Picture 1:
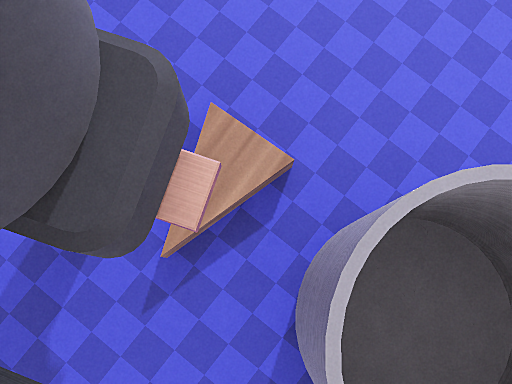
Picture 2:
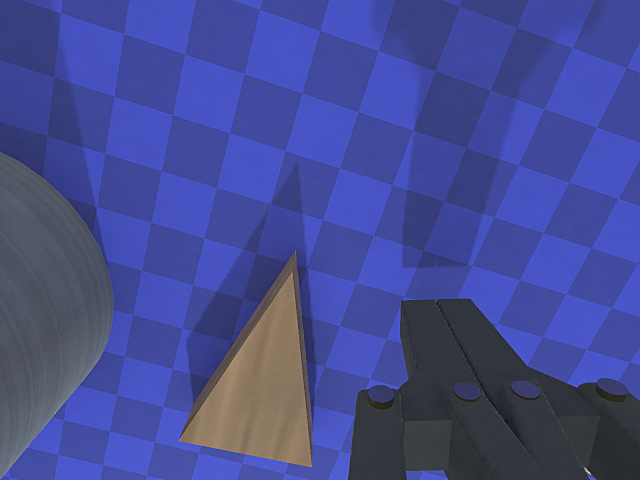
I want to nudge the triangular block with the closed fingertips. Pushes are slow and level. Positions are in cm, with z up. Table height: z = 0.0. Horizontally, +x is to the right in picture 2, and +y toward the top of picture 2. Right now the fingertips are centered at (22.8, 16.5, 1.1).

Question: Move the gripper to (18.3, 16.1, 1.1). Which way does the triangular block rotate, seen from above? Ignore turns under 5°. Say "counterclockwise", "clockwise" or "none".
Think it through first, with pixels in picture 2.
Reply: The push goes from (434, 318) to (267, 332).
In picture 2, it goes mostly left.
The center of mass is at (263, 381). Projected to the push's height, it's at (262, 388).
The push's line passes above the center of mass.
Pushing left, above the center of mass, turns it counterclockwise.
Answer: counterclockwise
